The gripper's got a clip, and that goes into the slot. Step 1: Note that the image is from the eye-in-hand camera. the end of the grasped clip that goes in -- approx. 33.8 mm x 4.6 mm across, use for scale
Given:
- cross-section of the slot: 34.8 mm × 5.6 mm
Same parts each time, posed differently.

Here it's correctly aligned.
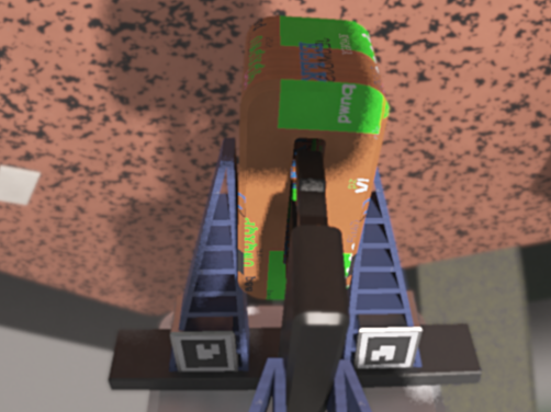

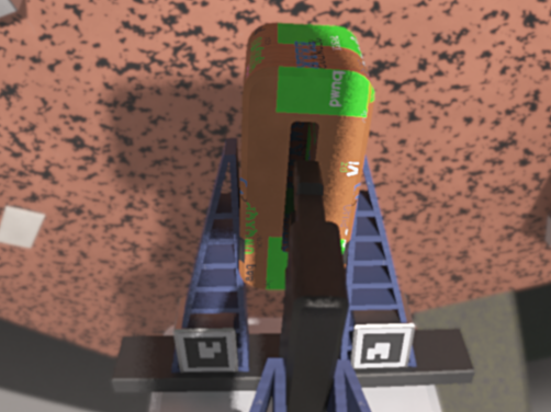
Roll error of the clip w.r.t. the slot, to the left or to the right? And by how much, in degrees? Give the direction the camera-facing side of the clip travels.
0°
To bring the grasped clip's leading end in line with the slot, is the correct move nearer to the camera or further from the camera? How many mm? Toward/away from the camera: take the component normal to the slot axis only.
Further, 0.2 mm

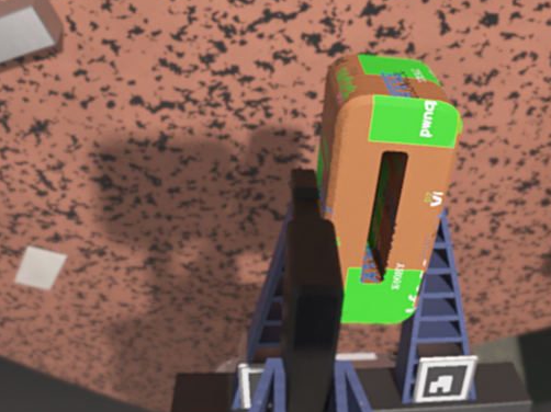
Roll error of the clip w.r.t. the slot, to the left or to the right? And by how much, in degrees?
Left, 1°
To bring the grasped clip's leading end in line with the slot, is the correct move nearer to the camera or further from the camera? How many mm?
Further, 5.1 mm

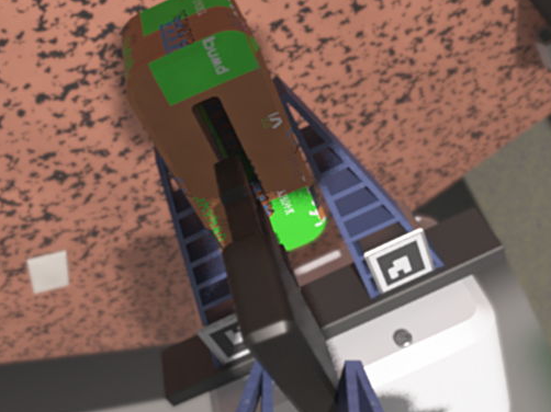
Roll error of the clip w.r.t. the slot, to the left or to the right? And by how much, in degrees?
Left, 1°
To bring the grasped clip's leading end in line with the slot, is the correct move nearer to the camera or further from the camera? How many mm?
Nearer, 3.0 mm

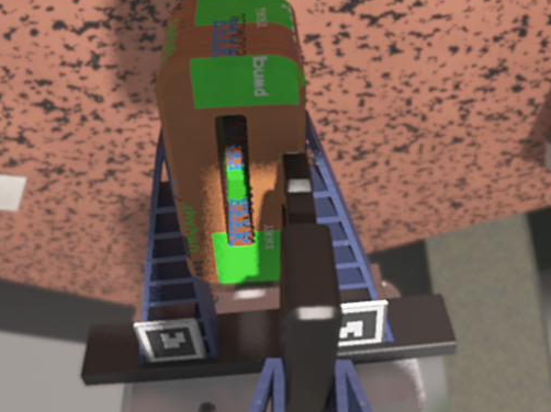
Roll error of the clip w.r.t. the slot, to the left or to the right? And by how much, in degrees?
Right, 1°
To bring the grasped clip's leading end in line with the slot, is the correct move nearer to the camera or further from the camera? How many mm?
Nearer, 5.3 mm
